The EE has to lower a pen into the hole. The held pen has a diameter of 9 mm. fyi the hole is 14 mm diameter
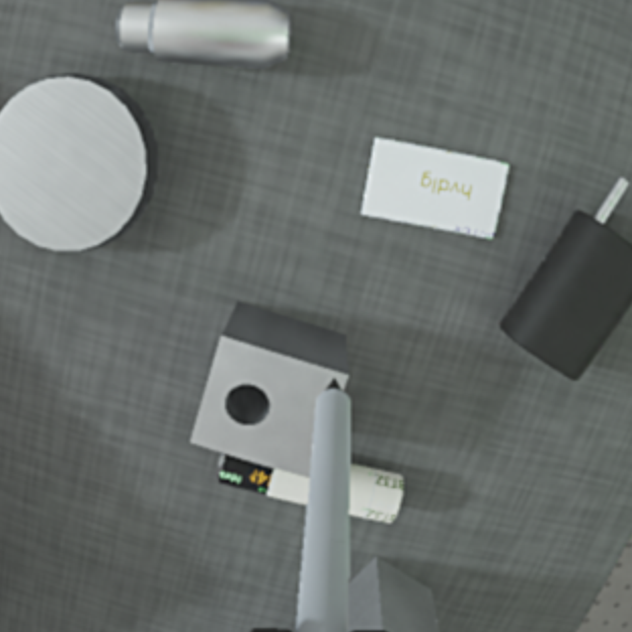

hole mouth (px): (247,405)
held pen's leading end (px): (334,379)
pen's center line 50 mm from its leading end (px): (329,497)
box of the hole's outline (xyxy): [224, 383, 270, 425]
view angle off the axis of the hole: 25°
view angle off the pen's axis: 31°
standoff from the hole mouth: 15 mm
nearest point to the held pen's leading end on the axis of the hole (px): (241,425)
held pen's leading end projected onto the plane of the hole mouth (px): (333,361)
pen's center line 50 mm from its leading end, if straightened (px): (335,467)

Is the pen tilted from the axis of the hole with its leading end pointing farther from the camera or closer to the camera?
closer

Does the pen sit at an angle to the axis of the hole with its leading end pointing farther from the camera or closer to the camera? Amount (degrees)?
closer, 9°

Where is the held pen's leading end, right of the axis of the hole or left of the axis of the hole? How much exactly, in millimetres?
right, 24 mm

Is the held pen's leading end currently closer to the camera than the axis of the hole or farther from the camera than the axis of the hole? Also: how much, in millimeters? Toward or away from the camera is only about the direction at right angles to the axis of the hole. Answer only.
closer, 18 mm

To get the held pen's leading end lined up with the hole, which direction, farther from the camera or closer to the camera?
farther
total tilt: 9°
